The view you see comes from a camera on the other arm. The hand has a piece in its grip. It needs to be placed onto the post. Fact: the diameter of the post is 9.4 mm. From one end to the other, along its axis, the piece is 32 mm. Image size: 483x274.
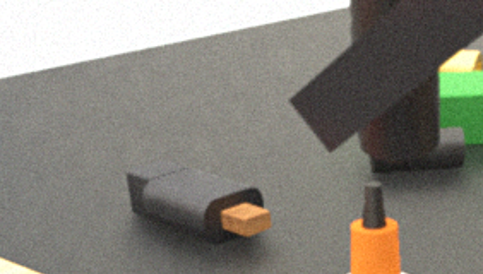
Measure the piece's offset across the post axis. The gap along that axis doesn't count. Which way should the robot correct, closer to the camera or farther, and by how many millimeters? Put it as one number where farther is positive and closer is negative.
+4.5 mm
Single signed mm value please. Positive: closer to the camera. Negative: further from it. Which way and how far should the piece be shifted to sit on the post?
-4.5
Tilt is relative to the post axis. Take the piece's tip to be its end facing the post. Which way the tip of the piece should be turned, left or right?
It should be turned to the left.
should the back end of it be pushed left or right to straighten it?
right
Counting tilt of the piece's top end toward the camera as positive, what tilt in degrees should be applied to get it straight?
-13.9°
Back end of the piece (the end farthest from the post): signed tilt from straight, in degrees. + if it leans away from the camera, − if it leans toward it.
-13.9°
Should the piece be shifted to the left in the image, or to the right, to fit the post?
It should be shifted to the left.
